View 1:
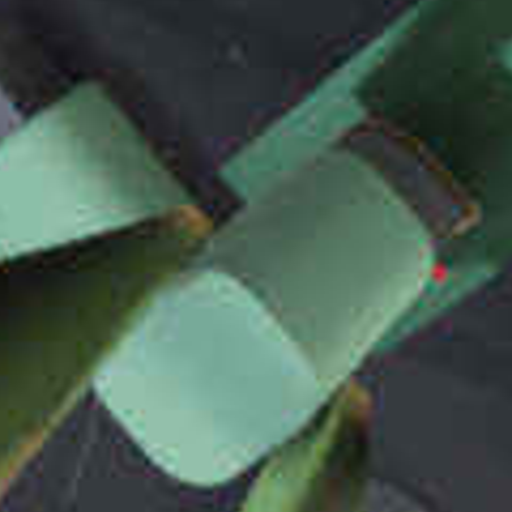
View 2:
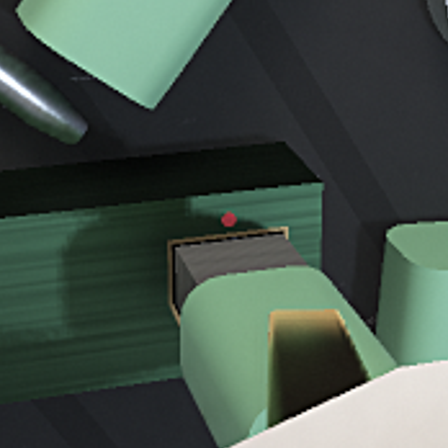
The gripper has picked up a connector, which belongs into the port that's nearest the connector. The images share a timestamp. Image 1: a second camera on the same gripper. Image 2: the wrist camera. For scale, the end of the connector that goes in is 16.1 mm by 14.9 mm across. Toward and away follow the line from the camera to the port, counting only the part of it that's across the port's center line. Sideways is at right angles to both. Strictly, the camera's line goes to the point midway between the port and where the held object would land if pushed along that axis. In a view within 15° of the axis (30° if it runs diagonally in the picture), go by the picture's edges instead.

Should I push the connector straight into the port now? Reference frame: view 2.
Yes. It's lined up and straight, so push it straight in.
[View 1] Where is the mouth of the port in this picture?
(378, 200)
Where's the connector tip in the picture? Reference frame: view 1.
(378, 200)
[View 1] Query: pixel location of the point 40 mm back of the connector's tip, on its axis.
(223, 358)
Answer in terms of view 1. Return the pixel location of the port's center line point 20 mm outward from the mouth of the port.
(308, 271)
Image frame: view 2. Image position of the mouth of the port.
(228, 286)
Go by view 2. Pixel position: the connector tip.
(229, 286)
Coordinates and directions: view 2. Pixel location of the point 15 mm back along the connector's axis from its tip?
(260, 334)
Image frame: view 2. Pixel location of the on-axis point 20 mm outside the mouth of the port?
(270, 351)
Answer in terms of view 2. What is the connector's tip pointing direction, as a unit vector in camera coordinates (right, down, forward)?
[-0.28, -0.36, 0.89]
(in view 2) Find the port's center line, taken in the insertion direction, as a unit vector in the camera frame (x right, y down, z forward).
[-0.28, -0.36, 0.89]
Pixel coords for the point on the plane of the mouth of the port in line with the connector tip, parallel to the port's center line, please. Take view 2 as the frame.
(229, 286)
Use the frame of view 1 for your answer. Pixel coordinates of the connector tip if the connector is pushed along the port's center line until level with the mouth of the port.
(378, 200)
